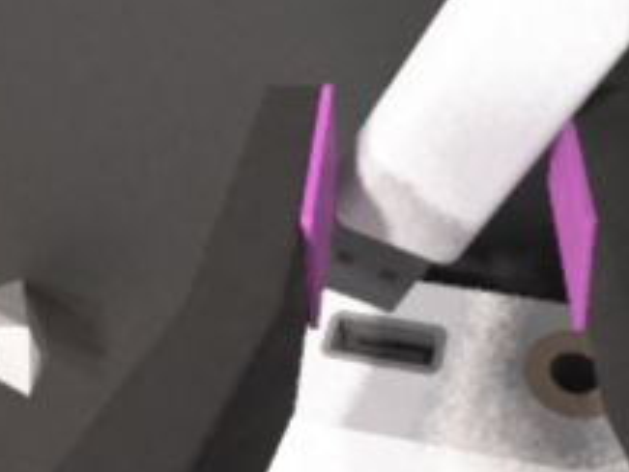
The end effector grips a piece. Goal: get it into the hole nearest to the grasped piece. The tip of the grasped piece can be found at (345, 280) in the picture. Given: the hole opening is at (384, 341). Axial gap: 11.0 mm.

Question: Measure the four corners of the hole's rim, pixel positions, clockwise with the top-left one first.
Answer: (339, 316), (439, 332), (431, 367), (327, 350)

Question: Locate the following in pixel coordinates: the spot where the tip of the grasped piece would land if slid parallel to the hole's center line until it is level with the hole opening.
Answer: (348, 351)

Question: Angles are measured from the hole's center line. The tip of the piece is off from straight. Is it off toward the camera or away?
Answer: away

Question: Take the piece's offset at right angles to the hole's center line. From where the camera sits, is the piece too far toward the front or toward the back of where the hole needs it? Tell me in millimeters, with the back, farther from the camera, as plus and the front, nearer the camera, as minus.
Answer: -1 mm

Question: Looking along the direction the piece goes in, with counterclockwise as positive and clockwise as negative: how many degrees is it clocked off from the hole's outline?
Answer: 11°

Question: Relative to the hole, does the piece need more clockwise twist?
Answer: Yes.

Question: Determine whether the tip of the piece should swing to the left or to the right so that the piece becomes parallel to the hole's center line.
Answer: Right

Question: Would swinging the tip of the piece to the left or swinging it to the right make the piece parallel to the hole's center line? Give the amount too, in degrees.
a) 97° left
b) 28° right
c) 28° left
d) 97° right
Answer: b
